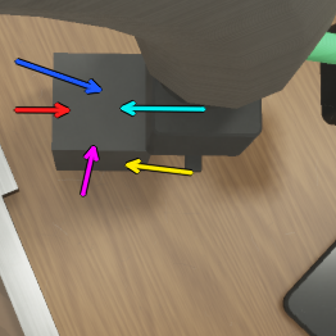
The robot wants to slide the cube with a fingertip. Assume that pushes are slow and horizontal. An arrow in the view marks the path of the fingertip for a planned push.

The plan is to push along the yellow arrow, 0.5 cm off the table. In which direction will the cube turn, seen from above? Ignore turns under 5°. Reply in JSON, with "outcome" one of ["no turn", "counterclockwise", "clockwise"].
{"outcome": "clockwise"}
